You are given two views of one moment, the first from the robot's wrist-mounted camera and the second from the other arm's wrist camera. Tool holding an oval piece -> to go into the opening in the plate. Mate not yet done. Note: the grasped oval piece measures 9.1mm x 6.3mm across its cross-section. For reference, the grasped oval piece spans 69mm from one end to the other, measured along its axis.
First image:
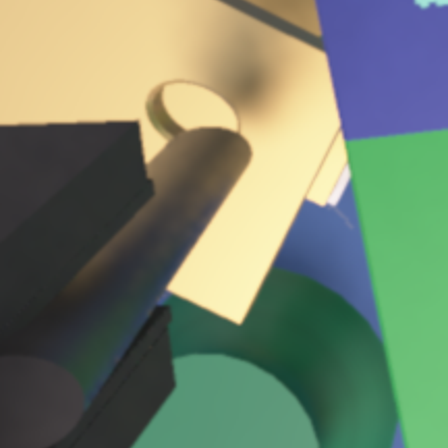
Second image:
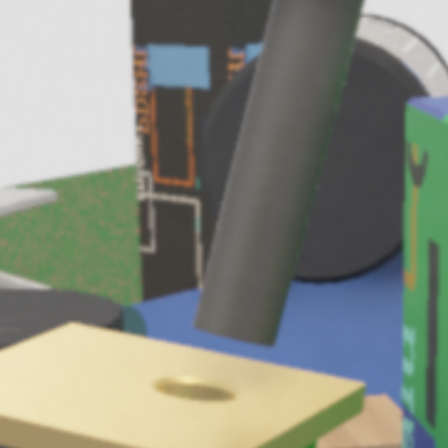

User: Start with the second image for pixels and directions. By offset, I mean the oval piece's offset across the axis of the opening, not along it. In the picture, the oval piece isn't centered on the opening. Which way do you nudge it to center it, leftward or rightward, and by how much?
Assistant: Leftward, 3.7 mm

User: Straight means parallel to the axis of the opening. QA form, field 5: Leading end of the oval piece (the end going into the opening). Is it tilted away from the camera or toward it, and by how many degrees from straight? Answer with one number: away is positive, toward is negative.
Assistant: -9°

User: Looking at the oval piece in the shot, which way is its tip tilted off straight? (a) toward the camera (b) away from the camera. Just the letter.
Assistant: a

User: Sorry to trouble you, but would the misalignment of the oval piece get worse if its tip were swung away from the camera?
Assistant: No

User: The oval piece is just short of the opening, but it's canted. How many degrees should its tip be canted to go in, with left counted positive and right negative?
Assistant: -11°

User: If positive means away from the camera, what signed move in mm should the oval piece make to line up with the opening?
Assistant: +1.7 mm

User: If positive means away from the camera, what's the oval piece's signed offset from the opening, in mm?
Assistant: -1.7 mm
